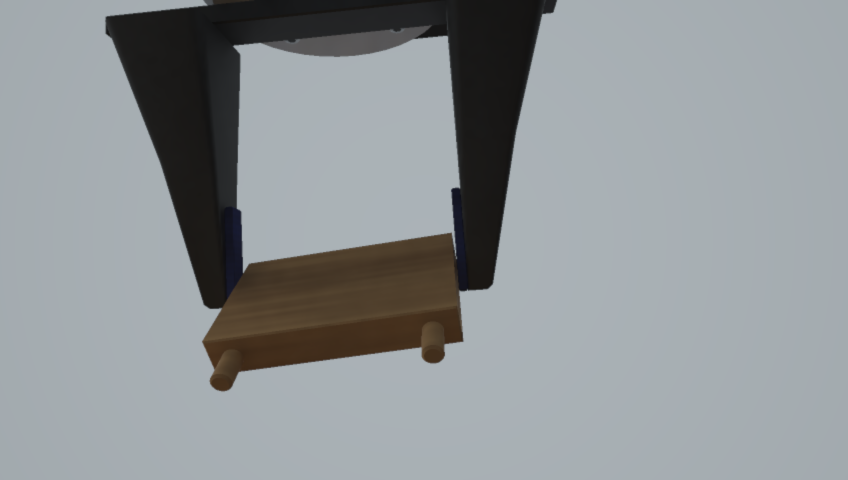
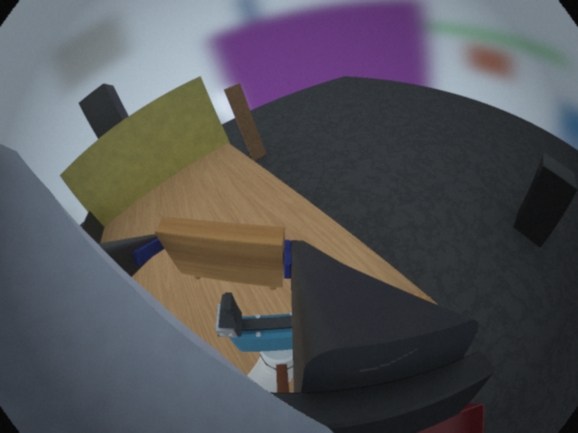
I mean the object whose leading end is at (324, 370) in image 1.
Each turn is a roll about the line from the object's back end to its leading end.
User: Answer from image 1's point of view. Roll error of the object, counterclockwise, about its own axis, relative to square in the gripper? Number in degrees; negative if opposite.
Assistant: 4

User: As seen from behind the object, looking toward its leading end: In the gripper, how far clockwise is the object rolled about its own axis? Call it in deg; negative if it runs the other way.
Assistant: 4
